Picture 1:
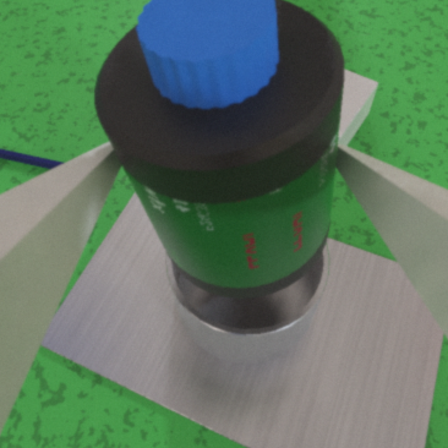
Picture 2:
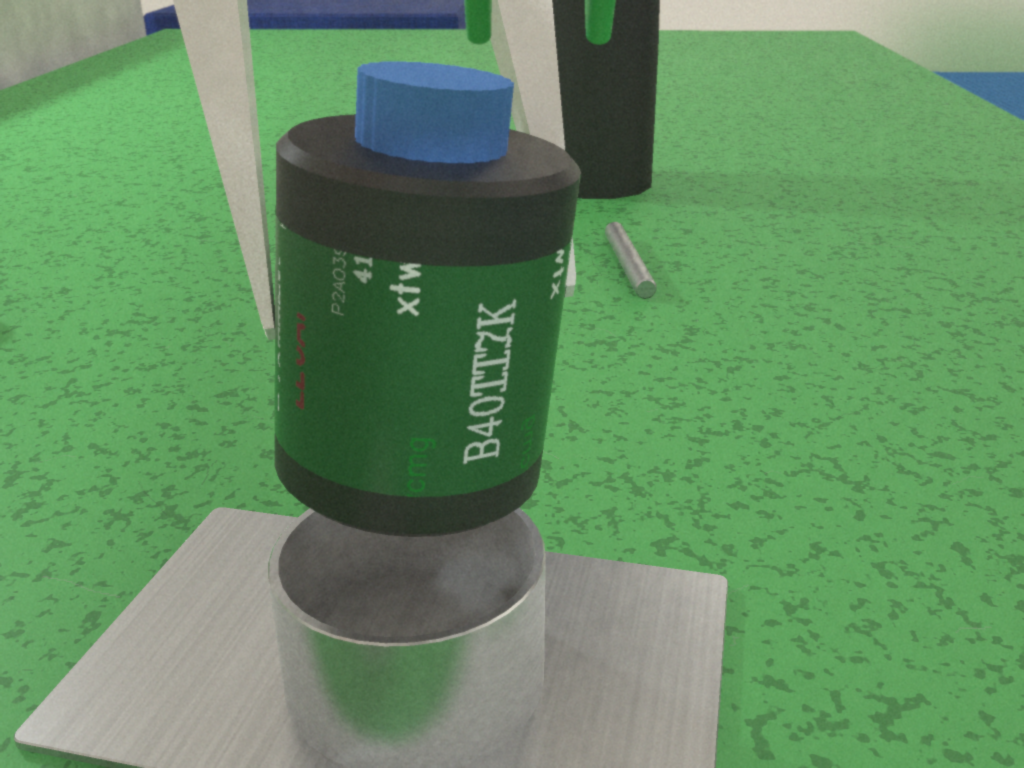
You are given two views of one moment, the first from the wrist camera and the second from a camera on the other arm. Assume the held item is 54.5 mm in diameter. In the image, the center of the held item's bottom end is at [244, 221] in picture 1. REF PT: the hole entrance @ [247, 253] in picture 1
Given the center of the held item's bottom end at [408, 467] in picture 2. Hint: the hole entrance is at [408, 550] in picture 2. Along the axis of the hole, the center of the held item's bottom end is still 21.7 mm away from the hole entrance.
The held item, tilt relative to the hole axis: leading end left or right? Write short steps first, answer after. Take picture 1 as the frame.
Leading end at [244, 221]
50 mm back along its center line: [224, 118]
If it were straight, that would be at [247, 116]
The difference has a component of 22.9 px left
At about 4.11 px/mm, that's 22.9 / 4.11 = 5.6 mm
Its top leans asin(5.6 / 50) = 6° that way, so its leading end points right
Answer: right
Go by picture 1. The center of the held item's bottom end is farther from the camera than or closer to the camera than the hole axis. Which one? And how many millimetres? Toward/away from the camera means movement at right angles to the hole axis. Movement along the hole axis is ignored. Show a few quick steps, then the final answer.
Picture 1: leading end at [244, 221], hole at [247, 253]
Picture 2: leading end at [408, 467], hole at [408, 550]
Let g be the gap along the axis, d the offset away from picture 1's camera, and s the offset to the right in picture 1
s ≈ -1.2 mm
In picture 1 it looks 10.4 mm out along the axis: 0.45 g + 0.89 d + 0.01 s = 10.4
In picture 2 it looks 17.1 mm out along the axis: 0.81 g - 0.59 d = 17.1
Solving: g = 21.7 mm, d = 0.7 mm
Answer: 0.7 mm farther
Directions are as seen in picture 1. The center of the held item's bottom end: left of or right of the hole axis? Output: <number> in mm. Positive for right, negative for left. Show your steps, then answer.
Leading end at [244, 221], hole at [247, 253]
Gap along the axis ≈ 21.7 mm
Pushed straight in, it lands at [243, 251]
Its miss has a component of 3.3 px left
Scale that way ≈ 2.72 px/mm
Offset = 3.3 / 2.72 = 1.2 mm
Answer: -1.2
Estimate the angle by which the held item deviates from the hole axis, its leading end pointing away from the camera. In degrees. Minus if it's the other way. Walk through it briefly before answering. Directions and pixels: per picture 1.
If it were straight, the held item would be seen about 31° from end-on
It's seen about 31° from end-on
Its top leans 31 - 31 = 0°
Answer: 0
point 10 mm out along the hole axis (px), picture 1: [247, 240]
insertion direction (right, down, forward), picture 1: [0.03, 0.58, 0.82]
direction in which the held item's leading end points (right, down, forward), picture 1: [0.14, 0.57, 0.81]
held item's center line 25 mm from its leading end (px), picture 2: [416, 358]
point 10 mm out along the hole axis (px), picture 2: [405, 512]
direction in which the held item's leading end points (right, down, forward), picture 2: [-0.11, 0.90, 0.43]
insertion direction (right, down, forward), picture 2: [0.00, 0.89, 0.45]
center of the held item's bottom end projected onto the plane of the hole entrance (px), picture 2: [413, 552]
